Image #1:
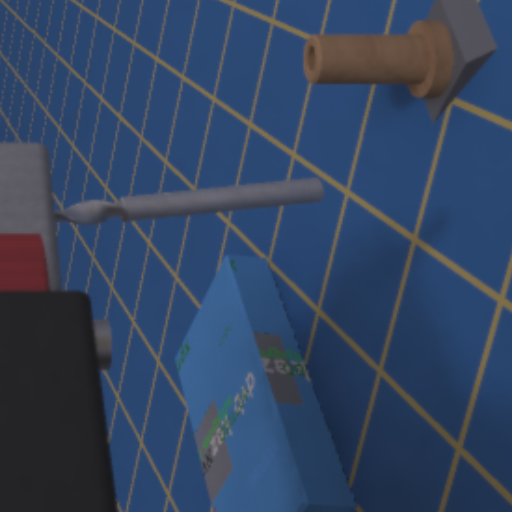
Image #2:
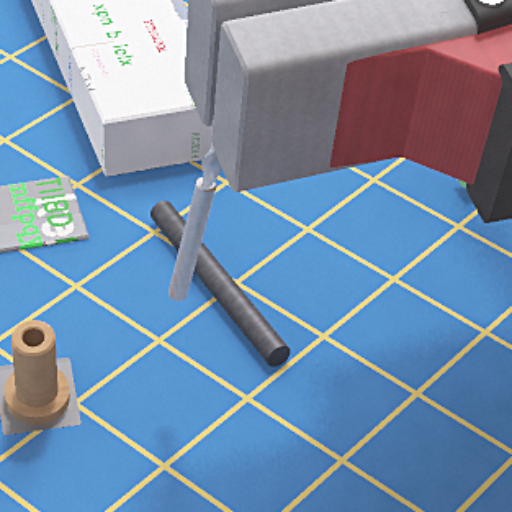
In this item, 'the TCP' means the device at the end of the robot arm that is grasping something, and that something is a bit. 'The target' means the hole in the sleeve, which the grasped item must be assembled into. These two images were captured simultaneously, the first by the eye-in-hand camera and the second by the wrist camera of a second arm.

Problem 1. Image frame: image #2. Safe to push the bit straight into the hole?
No. Tilt the bit's tail end 8 deg to the left and 3 deg nearer to the camera, pivoting on its leading end. Shift the bit 24 mm to the left and 5 mm nearer to the camera. Then slide it straight in.
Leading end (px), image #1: (319, 189)
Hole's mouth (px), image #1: (310, 59)
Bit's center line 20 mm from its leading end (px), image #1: (174, 204)
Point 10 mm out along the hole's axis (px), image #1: (243, 59)
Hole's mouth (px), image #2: (33, 336)
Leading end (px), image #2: (177, 294)
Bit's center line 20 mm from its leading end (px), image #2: (198, 214)
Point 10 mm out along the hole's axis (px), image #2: (30, 301)
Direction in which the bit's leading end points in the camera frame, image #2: [-0.21, 0.61, 0.76]
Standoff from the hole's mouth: 4 mm
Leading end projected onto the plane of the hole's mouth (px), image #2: (176, 310)
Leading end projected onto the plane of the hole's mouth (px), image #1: (353, 189)
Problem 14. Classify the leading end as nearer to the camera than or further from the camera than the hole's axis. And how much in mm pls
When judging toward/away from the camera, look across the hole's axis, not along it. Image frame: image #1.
17 mm nearer
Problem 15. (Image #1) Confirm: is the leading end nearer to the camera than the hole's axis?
Yes
